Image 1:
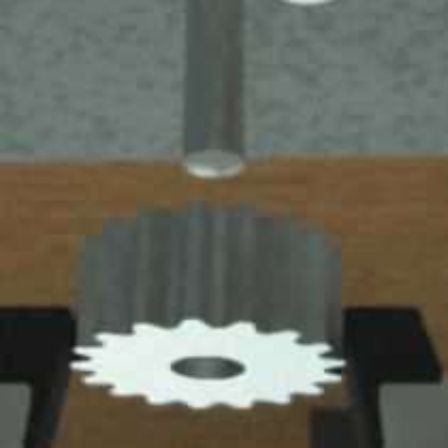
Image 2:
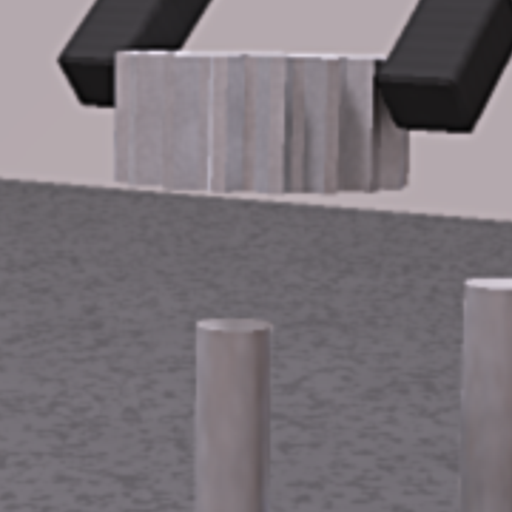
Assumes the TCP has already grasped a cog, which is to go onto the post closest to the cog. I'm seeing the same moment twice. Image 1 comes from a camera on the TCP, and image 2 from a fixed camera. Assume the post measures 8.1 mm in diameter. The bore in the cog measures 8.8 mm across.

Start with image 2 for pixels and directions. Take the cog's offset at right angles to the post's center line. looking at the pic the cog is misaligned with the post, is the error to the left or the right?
to the right
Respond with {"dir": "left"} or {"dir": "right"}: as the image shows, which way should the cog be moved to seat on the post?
{"dir": "left"}
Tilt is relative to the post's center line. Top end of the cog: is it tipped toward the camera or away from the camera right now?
away
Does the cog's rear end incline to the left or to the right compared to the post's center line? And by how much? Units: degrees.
0.2° right
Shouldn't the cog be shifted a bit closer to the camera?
Yes
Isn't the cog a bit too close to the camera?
No
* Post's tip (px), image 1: (213, 163)
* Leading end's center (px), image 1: (211, 257)
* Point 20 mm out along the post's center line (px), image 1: (212, 313)
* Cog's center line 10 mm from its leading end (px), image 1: (208, 337)
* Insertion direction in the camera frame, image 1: [0.00, -0.87, 0.49]
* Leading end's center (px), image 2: (260, 183)
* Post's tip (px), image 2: (234, 324)
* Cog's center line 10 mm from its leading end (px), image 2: (262, 89)
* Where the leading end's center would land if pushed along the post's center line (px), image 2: (258, 317)
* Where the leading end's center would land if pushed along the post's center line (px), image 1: (212, 147)
